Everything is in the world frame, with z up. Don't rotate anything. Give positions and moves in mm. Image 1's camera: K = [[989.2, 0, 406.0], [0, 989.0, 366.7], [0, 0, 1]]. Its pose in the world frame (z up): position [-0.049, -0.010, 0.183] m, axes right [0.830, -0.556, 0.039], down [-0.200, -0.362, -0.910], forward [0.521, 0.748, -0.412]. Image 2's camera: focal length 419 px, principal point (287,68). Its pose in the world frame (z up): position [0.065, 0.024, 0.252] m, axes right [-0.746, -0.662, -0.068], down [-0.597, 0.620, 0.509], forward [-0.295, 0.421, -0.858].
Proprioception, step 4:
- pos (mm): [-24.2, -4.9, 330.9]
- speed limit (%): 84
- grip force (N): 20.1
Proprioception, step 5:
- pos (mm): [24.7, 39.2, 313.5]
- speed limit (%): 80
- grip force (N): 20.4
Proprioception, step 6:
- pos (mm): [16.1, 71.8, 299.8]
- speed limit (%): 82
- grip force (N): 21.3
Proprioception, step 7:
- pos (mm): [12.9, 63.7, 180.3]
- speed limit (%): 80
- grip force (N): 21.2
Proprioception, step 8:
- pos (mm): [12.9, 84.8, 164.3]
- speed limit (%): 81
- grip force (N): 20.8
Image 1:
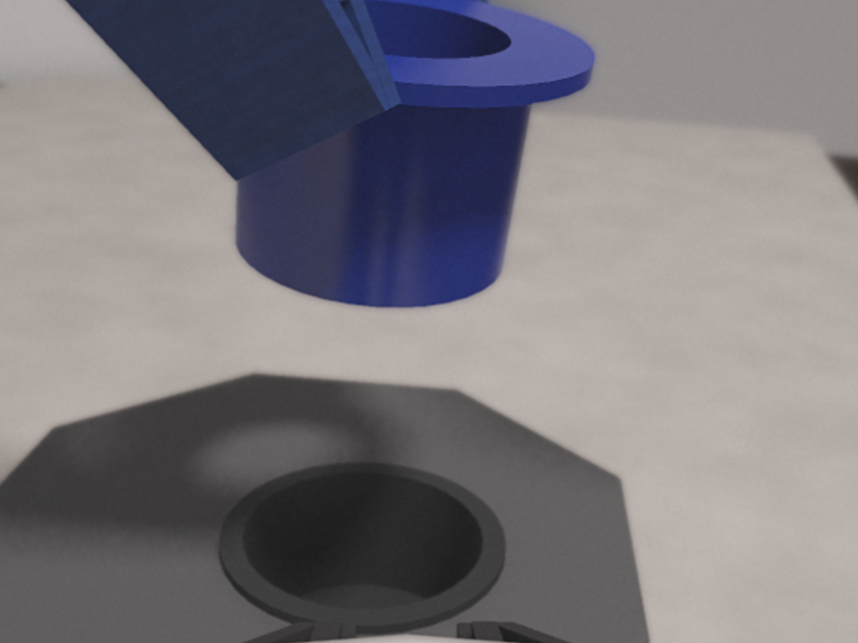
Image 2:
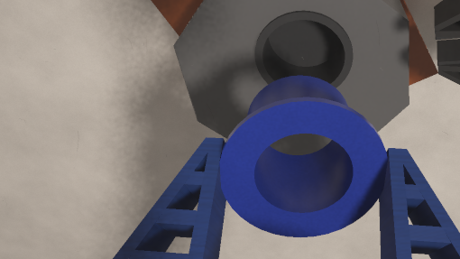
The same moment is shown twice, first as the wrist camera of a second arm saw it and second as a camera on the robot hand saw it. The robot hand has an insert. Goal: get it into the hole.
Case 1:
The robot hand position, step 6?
[16.1, 71.8, 299.8]

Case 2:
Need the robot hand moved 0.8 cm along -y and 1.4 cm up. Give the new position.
[12.9, 76.8, 178.3]
